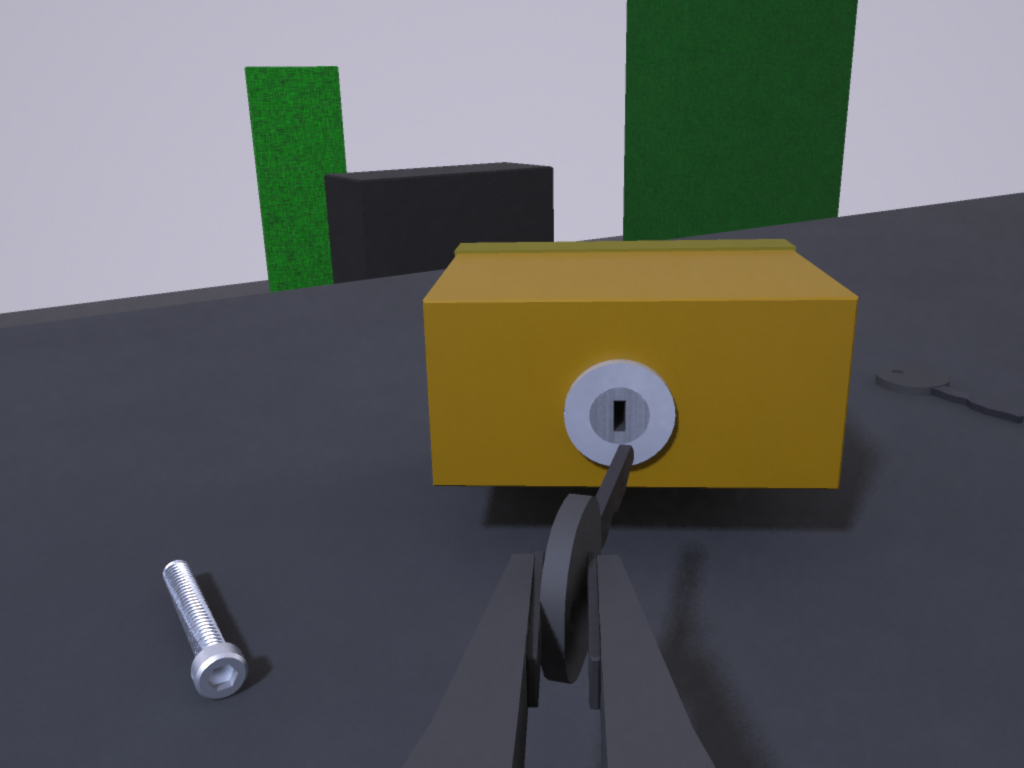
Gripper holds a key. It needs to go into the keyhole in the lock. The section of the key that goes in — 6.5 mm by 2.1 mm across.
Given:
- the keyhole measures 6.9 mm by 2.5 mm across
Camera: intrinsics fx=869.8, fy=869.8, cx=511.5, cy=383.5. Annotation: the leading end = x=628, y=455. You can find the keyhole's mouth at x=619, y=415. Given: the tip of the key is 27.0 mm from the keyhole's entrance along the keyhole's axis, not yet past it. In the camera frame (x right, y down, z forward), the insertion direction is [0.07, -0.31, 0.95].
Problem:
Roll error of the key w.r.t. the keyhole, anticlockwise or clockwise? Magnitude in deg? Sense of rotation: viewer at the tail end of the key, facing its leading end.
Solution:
0°

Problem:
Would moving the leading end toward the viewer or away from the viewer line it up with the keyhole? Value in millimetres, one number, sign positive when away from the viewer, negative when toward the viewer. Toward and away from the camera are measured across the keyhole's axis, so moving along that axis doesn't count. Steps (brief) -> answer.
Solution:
Leading end at x=628, y=455, keyhole at x=619, y=415
Gap along the axis ≈ 27.0 mm
Pushed straight in, it lands at x=620, y=403
Its miss has a component of 11.8 px toward the viewer
Scale that way ≈ 4.55 px/mm
Offset = 11.8 / 4.55 = 2.6 mm
Final answer: 2.6

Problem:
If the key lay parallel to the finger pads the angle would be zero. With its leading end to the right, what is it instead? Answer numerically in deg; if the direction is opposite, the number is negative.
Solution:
13

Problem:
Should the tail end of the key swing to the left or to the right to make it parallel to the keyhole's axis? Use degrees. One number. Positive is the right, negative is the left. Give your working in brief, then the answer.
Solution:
Leading end at x=628, y=455
50 mm back along its center line: x=562, y=611
If it were straight, that would be at x=650, y=615
The difference has a component of 87.8 px to the left
At about 8.13 px/mm, that's 87.8 / 8.13 = 10.8 mm
Its tail end leans asin(10.8 / 50) = 12° that way, so its leading end points to the right
Final answer: 12

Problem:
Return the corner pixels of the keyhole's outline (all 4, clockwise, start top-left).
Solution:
x=613, y=400, x=625, y=400, x=625, y=431, x=613, y=431

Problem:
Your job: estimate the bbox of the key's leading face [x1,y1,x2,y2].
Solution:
[622, 449, 633, 460]

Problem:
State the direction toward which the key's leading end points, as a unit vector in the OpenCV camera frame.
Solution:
[0.28, -0.32, 0.91]

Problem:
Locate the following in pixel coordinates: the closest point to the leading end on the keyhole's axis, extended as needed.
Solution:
x=626, y=469
